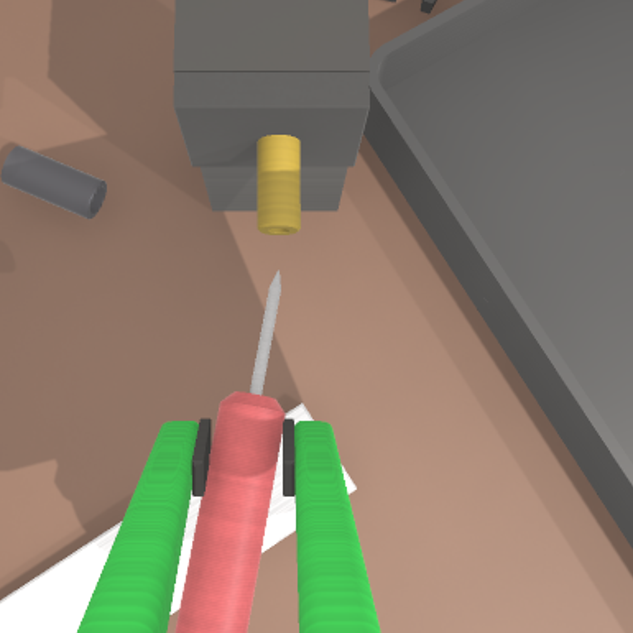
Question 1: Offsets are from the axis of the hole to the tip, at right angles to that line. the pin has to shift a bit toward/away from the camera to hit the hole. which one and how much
toward, 2.1 mm
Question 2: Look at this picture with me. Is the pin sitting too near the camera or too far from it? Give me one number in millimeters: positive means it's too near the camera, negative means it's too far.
-2.1 mm
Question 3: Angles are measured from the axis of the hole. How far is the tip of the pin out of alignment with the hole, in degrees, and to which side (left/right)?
10 degrees, right
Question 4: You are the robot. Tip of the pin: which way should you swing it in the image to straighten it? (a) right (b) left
b
